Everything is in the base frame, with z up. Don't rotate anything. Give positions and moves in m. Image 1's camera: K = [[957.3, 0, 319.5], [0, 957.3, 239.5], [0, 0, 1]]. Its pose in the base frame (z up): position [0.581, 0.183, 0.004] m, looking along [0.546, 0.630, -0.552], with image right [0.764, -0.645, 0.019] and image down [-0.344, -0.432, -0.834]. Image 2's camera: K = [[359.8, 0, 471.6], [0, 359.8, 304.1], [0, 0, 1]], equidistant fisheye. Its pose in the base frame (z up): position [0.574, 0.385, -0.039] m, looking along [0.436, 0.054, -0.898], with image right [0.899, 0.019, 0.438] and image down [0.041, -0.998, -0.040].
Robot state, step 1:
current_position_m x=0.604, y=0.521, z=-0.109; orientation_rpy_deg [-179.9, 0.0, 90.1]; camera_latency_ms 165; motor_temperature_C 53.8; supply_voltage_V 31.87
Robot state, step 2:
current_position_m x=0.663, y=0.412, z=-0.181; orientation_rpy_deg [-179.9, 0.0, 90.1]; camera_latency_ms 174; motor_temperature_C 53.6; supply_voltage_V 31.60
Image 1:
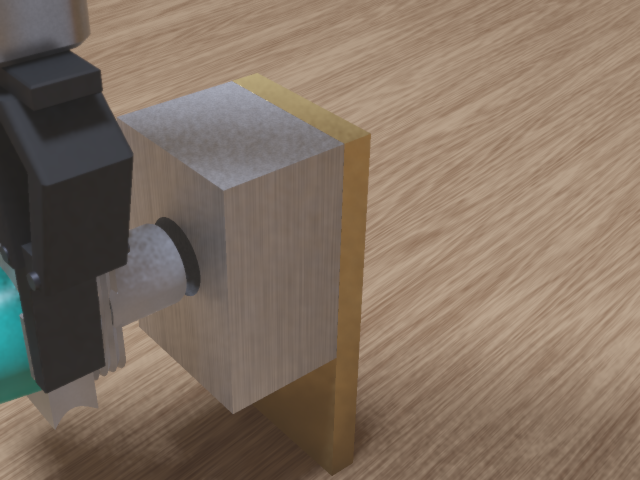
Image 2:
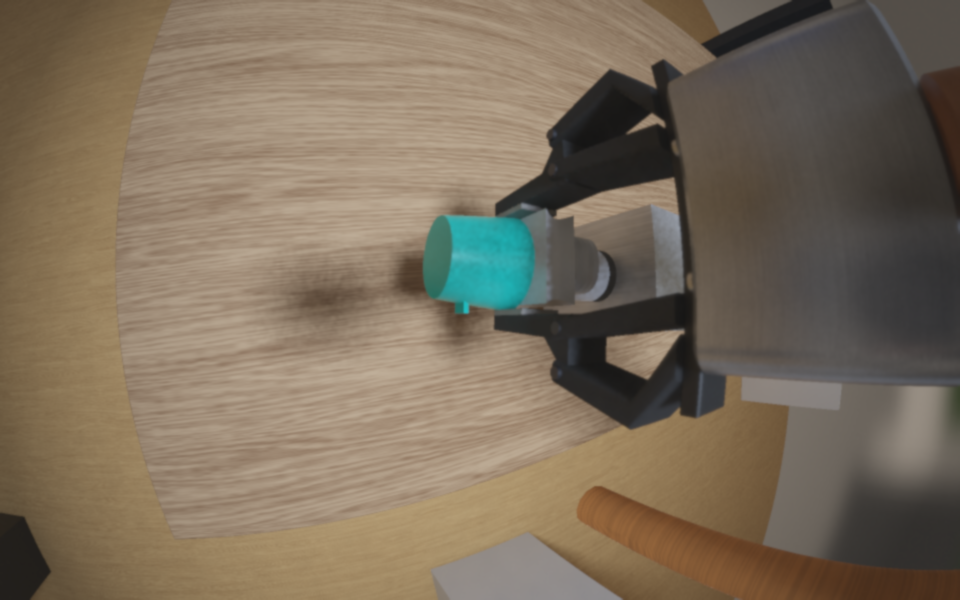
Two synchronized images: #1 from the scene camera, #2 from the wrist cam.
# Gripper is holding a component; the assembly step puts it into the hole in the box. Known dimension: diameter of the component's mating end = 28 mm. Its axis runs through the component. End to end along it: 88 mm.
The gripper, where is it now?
x=0.663, y=0.412, z=-0.181
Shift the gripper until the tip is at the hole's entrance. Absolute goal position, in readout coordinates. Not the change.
x=0.668, y=0.412, z=-0.181
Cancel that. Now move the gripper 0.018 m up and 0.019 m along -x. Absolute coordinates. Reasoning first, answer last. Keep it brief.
Now at x=0.663, y=0.412, z=-0.181
Move by x=-0.019, y=0.000, z=0.018
x: 0.663 - 0.019 = 0.644
y: 0.412 + 0.000 = 0.412
z: -0.181 + 0.018 = -0.163
So: x=0.644, y=0.412, z=-0.163
